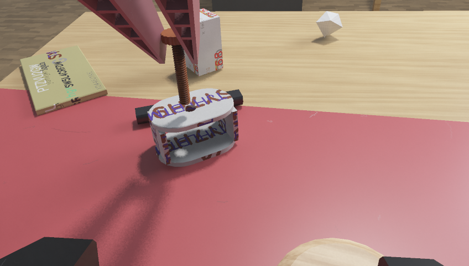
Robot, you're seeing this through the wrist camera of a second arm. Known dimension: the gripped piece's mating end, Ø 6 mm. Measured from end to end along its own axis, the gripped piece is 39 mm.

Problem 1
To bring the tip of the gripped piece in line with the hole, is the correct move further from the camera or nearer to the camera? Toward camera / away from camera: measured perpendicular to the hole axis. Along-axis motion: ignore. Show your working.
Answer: Tip at (185, 102), hole at (189, 108)
Gap along the axis ≈ 8.0 mm
Pushed straight in, it lands at (187, 115)
Its miss has a component of 6.3 px nearer to the camera
Scale that way ≈ 1.0 px/mm
Offset = 6.3 / 1.0 = 6.3 mm
Final answer: further
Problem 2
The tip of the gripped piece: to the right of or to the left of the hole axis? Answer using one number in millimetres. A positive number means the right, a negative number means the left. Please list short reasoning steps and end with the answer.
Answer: Tip at (185, 102), hole at (189, 108)
Gap along the axis ≈ 8.0 mm
Pushed straight in, it lands at (187, 115)
Its miss has a component of 3.7 px to the left
Scale that way ≈ 1.82 px/mm
Offset = 3.7 / 1.82 = 2.0 mm
Final answer: -2.0
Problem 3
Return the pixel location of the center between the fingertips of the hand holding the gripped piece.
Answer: (179, 50)
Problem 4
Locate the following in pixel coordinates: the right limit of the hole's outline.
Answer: (196, 107)
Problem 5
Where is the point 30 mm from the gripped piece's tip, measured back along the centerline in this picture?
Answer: (177, 49)
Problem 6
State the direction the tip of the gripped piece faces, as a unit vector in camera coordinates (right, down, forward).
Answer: [0.05, 0.83, 0.56]
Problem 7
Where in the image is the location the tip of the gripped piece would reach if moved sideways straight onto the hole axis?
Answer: (188, 96)
